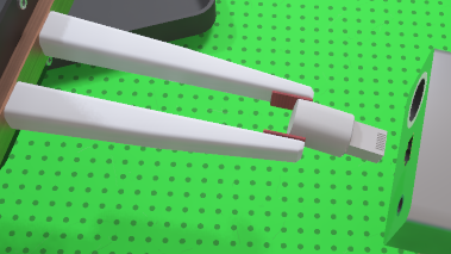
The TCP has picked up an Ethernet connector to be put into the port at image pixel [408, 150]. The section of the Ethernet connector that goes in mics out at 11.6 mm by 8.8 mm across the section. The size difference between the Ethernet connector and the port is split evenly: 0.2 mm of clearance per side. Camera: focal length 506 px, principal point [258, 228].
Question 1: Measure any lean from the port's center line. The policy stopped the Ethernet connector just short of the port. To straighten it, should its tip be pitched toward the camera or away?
Its tip should be pitched toward the camera.

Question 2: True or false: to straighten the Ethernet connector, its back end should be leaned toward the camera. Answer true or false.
false

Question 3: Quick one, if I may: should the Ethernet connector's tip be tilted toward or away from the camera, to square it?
Toward

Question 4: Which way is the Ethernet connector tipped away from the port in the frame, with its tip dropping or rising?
dropping

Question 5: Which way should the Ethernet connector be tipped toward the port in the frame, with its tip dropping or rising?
rising

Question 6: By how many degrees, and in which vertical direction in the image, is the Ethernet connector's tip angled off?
4° down

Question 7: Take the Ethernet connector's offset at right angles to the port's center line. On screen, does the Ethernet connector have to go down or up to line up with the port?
Up

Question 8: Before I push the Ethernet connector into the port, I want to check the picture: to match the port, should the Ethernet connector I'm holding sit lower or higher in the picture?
higher

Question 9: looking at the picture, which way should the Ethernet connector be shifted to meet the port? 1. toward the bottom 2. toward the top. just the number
2

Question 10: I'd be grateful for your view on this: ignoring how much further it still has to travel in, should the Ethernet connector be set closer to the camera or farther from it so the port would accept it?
farther
